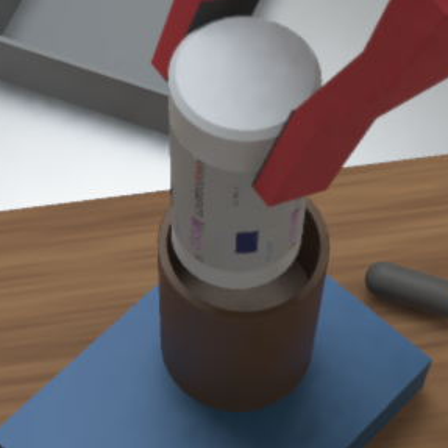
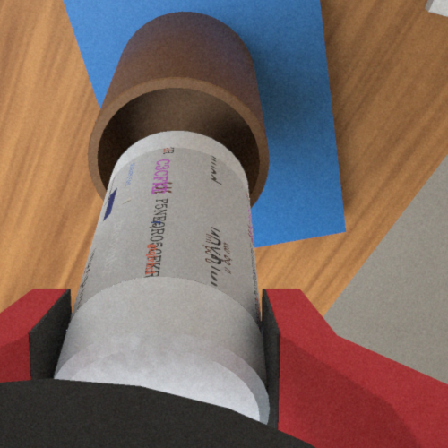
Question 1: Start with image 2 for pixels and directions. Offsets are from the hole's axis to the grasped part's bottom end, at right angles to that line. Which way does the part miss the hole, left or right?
right
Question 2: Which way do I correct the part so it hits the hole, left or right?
left
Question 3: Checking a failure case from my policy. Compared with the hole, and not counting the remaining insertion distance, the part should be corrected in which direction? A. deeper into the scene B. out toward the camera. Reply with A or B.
B
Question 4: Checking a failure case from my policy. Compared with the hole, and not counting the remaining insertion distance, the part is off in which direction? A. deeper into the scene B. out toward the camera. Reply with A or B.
A
